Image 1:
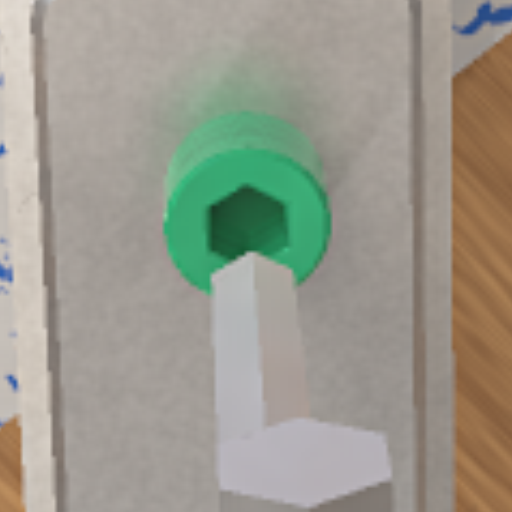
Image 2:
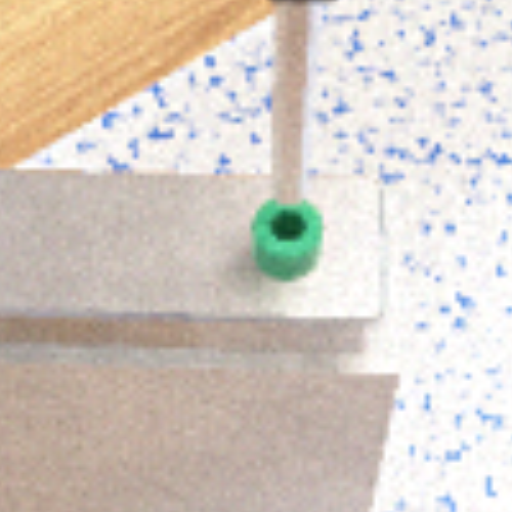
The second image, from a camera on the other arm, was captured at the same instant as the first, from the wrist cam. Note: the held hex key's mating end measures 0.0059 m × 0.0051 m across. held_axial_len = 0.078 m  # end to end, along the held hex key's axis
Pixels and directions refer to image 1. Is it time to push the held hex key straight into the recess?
Yes. It's lined up and straight, so guide it straight in.
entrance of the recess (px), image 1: (248, 228)
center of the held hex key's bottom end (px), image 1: (252, 291)
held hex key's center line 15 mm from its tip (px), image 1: (260, 395)
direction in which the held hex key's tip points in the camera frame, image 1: [-0.13, -0.24, 0.96]
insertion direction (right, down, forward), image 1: [-0.13, -0.24, 0.96]
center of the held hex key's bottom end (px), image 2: (289, 190)
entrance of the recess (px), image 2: (288, 225)
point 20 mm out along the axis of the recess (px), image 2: (291, 158)
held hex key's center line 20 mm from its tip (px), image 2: (292, 118)
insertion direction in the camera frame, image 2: [-0.01, 0.55, 0.84]
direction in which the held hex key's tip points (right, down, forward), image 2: [-0.01, 0.55, 0.84]
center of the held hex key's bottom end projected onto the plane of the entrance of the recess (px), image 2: (287, 225)
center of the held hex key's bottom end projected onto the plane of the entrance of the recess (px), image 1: (248, 229)

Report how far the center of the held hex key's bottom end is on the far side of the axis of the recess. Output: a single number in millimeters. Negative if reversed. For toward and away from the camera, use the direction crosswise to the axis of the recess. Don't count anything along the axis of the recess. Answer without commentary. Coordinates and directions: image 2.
0.0

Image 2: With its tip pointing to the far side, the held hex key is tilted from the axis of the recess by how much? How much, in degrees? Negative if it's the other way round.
0.2
